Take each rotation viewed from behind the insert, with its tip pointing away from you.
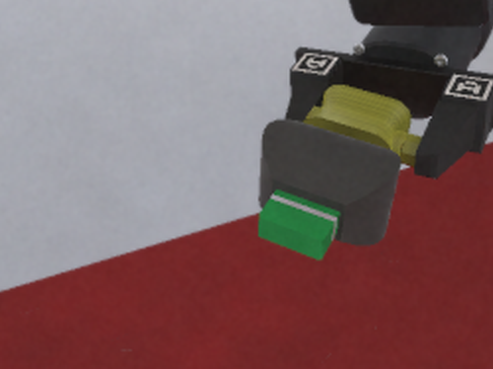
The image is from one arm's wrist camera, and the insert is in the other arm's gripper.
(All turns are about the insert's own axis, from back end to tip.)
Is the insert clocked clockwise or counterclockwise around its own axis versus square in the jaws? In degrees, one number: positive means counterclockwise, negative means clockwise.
+7.2
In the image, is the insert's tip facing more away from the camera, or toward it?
toward
